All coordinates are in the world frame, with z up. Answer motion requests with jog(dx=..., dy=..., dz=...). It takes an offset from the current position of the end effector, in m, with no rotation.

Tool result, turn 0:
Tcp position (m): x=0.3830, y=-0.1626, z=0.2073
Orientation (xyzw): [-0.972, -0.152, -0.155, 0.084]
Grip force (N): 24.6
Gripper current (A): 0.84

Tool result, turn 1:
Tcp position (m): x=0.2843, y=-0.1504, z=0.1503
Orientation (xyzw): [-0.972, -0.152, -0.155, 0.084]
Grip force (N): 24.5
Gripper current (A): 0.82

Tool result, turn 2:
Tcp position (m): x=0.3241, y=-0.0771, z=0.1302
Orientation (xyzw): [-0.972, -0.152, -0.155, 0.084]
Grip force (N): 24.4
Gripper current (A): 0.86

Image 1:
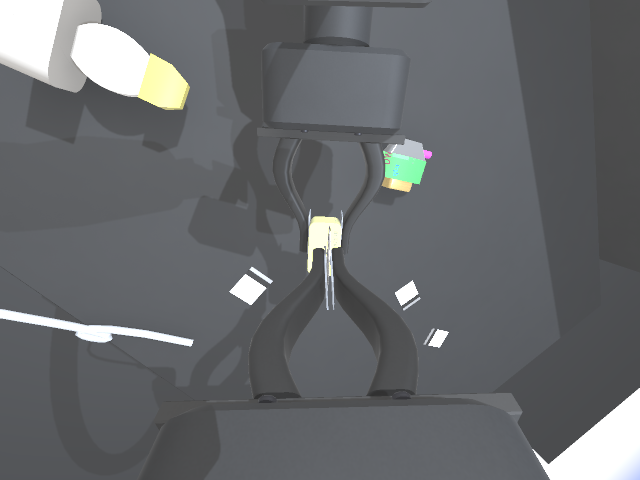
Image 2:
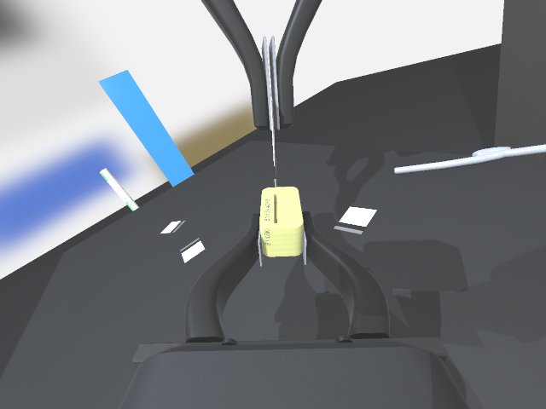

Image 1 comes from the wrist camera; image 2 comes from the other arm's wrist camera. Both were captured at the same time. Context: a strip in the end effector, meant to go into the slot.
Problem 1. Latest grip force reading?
24.4 N
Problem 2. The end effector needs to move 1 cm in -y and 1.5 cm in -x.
jog(dx=-0.0150, dy=-0.0100, dz=0.0000)
